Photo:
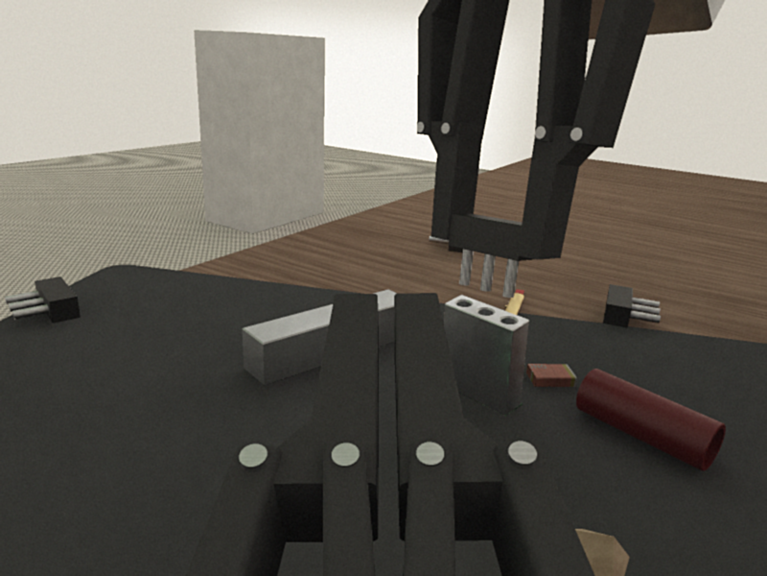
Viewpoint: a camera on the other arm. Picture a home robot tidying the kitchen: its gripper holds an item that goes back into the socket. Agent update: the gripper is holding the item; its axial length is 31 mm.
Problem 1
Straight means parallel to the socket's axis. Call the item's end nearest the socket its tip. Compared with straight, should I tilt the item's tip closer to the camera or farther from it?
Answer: Farther from the camera.

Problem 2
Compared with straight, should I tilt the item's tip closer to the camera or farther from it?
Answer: Farther from the camera.

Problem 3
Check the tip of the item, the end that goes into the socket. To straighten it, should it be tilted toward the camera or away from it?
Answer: Away from it

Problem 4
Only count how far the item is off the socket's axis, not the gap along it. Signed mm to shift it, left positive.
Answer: -0.7 mm

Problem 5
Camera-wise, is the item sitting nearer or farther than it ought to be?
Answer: farther

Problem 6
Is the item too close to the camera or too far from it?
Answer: Too far

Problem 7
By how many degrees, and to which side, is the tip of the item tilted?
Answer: 4° to the left

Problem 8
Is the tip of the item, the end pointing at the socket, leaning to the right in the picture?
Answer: No
